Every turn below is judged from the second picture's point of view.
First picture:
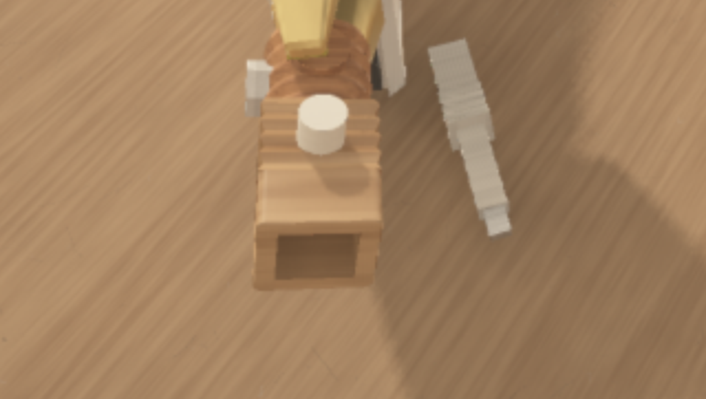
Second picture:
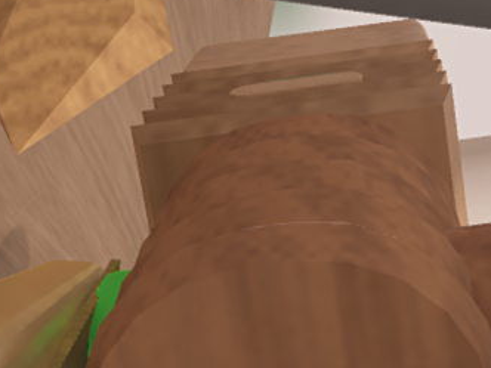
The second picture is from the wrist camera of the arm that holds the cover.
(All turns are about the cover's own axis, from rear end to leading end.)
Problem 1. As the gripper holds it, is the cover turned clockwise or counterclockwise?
Counterclockwise
